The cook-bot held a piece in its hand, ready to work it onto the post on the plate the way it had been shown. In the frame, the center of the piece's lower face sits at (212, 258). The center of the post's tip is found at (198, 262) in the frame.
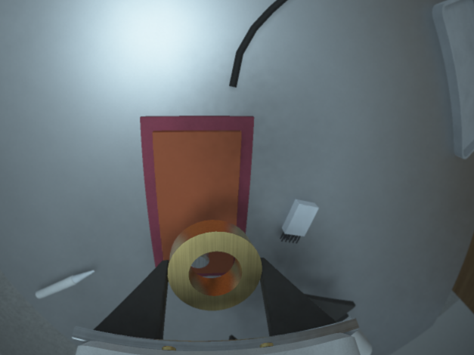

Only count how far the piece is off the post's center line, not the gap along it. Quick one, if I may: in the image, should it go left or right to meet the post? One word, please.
left
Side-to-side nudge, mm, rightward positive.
-7.9 mm
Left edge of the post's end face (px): (190, 262)
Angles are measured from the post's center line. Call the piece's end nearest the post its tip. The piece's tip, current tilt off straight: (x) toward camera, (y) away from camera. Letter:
y
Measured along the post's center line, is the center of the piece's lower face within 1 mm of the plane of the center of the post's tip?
No
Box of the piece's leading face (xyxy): [170, 219, 252, 291]
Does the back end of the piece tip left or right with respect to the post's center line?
Right
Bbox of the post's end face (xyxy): [190, 256, 206, 268]
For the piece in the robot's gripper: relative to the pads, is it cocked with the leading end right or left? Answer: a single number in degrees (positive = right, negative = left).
-4
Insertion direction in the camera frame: [-0.05, -0.27, 0.96]
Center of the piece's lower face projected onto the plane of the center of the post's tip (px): (210, 237)
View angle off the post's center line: 43°
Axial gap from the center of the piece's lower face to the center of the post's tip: 18.7 mm
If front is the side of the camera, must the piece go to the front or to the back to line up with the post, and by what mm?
To the back, 20.4 mm.
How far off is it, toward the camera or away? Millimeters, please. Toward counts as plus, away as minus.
+20.4 mm
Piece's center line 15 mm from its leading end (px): (214, 271)
